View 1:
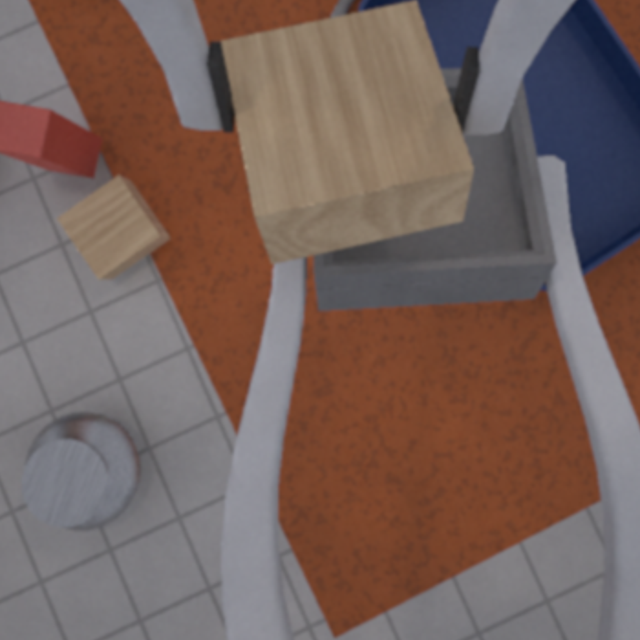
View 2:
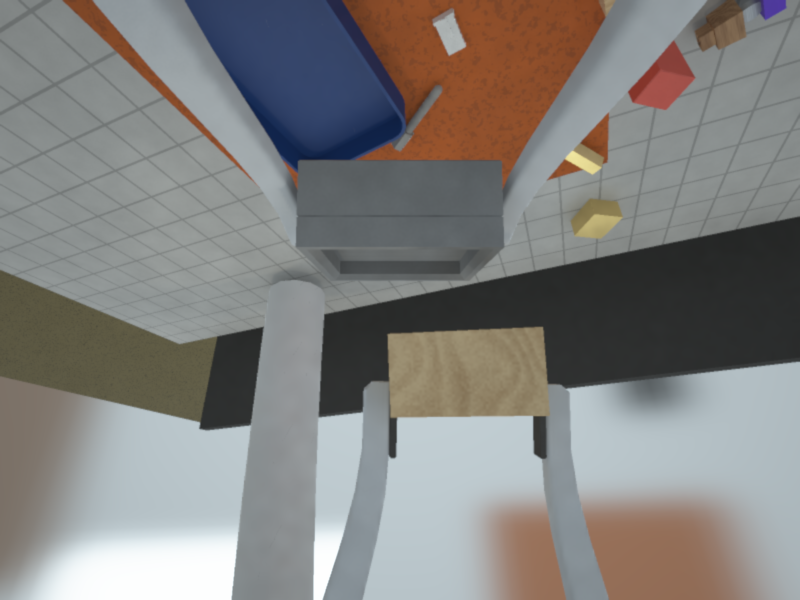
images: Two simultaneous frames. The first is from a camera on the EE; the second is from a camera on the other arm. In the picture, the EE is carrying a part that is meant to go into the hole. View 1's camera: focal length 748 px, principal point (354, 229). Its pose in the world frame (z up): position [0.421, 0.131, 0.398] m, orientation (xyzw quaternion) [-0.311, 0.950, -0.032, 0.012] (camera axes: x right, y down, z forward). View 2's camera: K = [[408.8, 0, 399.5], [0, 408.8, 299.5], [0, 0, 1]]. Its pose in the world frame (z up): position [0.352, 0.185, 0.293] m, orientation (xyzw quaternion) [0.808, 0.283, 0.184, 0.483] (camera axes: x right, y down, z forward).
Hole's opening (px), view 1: (424, 163)
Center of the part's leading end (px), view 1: (346, 160)
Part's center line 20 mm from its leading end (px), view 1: (341, 103)
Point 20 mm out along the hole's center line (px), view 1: (431, 116)
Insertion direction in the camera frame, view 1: [0.00, 0.42, 0.91]
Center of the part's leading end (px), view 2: (463, 332)
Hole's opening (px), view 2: (399, 267)
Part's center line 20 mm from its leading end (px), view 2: (467, 402)
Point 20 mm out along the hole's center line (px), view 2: (399, 329)
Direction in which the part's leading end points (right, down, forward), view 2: [-0.04, -0.99, 0.11]
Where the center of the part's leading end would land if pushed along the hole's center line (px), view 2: (462, 260)
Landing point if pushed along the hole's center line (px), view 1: (347, 207)
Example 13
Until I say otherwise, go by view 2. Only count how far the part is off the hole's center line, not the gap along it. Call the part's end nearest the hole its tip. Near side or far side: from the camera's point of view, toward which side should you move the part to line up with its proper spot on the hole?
Far side
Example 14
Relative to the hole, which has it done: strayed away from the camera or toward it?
toward
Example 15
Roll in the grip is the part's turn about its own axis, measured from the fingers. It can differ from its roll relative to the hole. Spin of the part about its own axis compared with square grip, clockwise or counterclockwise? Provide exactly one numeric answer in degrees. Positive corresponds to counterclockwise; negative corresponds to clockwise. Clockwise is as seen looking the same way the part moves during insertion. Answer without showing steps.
+13
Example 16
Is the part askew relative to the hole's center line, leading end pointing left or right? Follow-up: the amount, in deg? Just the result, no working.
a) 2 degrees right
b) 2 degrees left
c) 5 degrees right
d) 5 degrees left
b
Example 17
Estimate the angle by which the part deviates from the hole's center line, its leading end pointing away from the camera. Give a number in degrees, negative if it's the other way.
0
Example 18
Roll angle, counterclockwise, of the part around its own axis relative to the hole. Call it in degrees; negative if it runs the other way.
+10
